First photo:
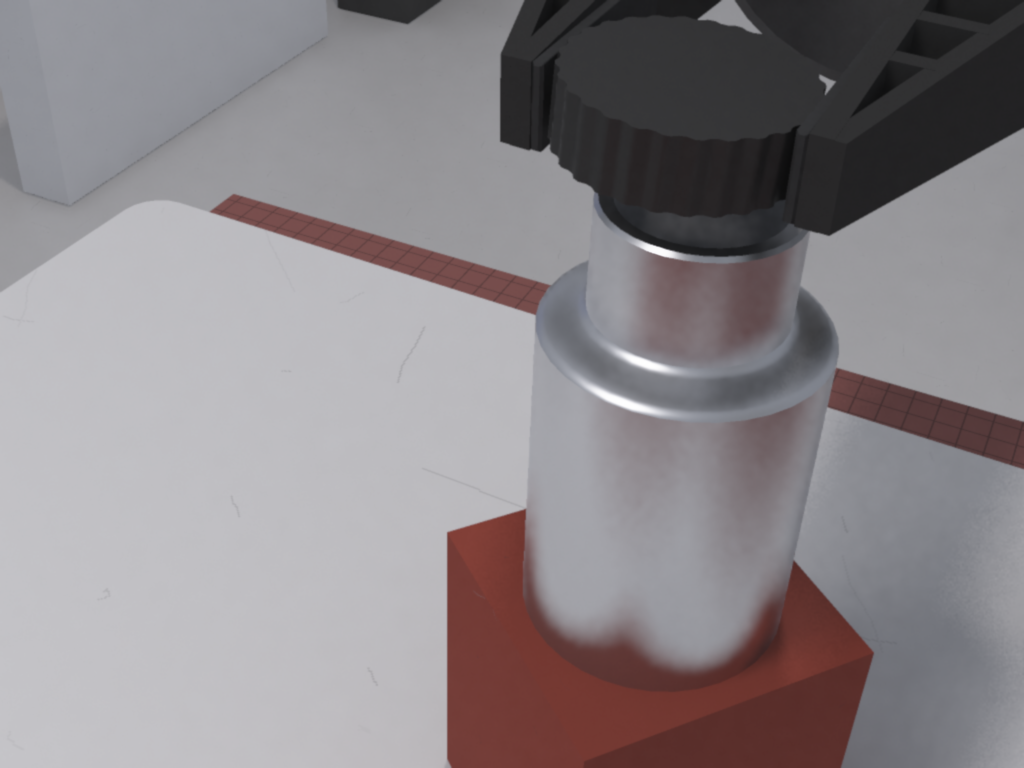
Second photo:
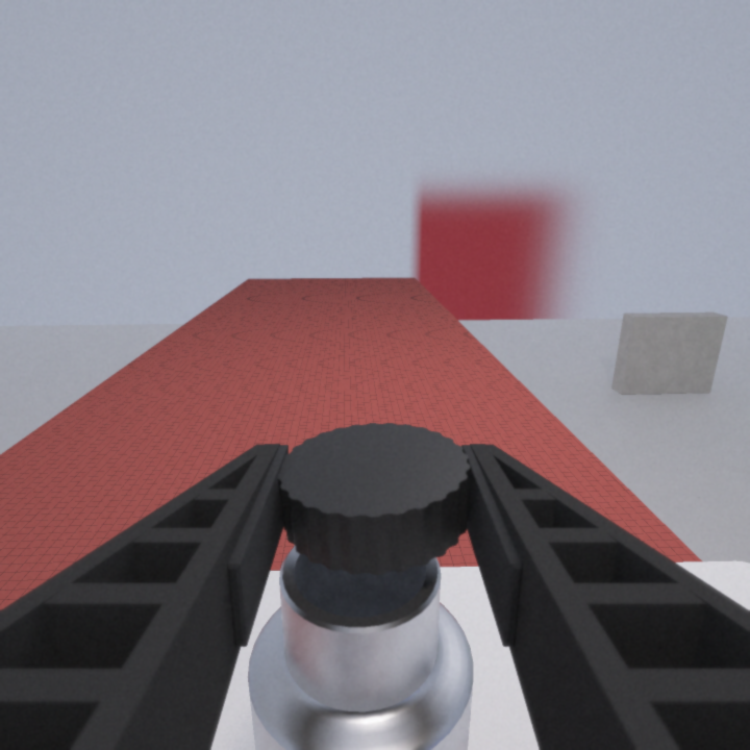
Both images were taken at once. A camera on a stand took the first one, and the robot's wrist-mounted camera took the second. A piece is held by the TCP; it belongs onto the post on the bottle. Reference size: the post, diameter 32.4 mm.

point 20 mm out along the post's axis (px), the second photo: (359, 478)
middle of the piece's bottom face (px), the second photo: (376, 511)
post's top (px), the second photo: (360, 566)
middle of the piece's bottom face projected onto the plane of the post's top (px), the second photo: (376, 551)
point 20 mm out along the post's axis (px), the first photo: (719, 74)
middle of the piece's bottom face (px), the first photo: (678, 146)
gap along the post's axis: 9.9 mm
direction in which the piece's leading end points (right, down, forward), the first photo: [-0.07, 0.77, 0.63]
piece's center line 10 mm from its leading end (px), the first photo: (689, 82)

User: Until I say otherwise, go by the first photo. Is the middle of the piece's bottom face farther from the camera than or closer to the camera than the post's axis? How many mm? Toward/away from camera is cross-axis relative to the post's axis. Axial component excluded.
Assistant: closer, 3.0 mm

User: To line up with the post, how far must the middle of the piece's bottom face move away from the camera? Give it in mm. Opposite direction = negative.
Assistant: 3.0
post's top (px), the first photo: (702, 200)

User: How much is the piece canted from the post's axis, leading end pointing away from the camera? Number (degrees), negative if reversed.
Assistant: 1

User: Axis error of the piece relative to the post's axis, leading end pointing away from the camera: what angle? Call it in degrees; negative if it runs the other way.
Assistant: 1
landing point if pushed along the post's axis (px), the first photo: (671, 207)
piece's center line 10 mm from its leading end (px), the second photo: (373, 467)
